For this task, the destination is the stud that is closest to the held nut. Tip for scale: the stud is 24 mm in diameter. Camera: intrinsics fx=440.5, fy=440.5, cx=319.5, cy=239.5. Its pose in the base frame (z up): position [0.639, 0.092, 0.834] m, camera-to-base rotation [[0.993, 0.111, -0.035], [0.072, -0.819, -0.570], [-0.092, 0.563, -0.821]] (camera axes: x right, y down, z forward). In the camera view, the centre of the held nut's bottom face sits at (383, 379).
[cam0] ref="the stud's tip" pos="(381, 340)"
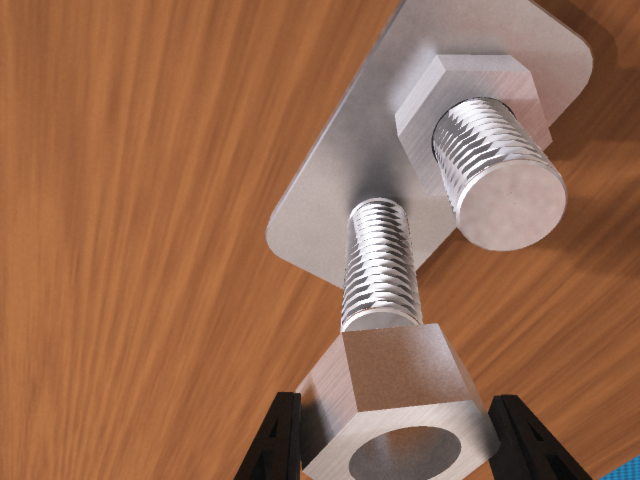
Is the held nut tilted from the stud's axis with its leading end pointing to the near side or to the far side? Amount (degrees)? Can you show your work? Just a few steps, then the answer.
If it were straight, the held nut would be seen about 52° from end-on
It's seen about 55° from end-on
Its back end leans 55 - 52 = 3° to the far side, so its leading end points to the near side
Answer: 3° to the near side
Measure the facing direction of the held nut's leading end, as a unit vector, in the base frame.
[-0.21, 0.01, -0.98]
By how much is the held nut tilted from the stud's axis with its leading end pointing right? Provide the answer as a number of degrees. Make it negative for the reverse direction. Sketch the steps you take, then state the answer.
Leading end at (383, 379)
20 mm back along its center line: (404, 457)
If it were straight, that would be at (385, 456)
The difference has a component of 19.0 px right
At about 4.71 px/mm, that's 19.0 / 4.71 = 4.0 mm
Its back end leans asin(4.0 / 20) = 12° that way, so its leading end points left
Answer: -12
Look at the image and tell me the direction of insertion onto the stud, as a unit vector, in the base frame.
[0.00, 0.00, -1.00]
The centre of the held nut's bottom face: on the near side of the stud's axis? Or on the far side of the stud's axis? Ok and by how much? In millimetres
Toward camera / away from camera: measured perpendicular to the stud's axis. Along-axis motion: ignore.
0.1 mm to the near side
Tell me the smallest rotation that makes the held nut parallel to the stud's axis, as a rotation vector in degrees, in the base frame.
[0, -12, 0]
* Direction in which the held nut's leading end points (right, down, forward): [-0.11, -0.58, 0.81]
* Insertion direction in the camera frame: [0.09, -0.56, 0.82]
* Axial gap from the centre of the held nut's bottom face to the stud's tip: 13.3 mm
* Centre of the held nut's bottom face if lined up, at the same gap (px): (383, 380)
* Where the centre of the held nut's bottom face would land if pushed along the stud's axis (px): (382, 340)
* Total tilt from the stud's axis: 12°
